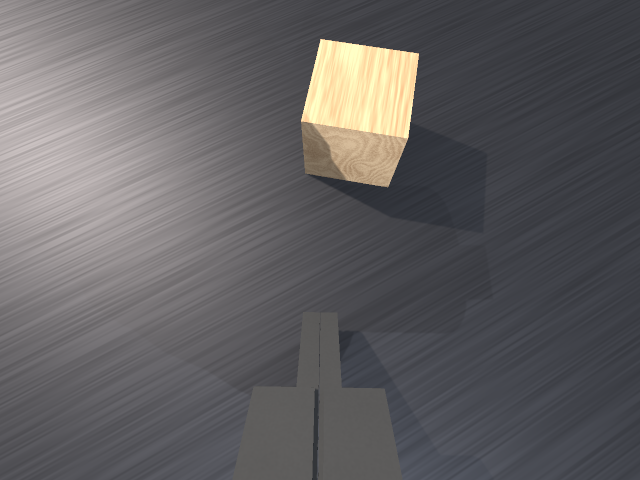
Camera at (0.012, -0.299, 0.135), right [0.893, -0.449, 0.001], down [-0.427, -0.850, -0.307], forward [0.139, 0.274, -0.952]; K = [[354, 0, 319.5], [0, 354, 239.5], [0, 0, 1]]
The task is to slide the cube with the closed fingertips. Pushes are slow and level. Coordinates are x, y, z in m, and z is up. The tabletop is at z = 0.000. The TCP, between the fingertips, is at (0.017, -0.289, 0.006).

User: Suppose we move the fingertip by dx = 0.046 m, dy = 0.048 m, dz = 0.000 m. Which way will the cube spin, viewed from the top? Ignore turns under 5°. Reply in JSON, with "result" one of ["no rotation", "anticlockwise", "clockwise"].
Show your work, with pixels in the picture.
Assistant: The push goes from (320, 321) to (368, 163).
In the picture, it goes mostly up.
The center of mass is at (356, 118). Projected to the push's height, it's at (354, 136).
The push's line passes right of the center of mass.
Pushing up, right of the center of mass, turns it counterclockwise.
Answer: {"result": "anticlockwise"}

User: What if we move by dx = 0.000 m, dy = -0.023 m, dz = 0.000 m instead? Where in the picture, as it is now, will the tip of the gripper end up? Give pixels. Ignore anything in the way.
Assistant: (350, 383)

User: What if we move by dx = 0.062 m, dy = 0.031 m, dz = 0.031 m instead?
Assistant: (449, 135)

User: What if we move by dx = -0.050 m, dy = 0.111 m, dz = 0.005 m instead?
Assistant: (89, 129)

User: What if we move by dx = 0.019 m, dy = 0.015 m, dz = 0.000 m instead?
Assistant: (346, 262)

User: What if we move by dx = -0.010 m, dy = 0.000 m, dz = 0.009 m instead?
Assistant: (293, 333)

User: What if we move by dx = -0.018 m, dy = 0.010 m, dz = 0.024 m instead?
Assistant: (250, 312)
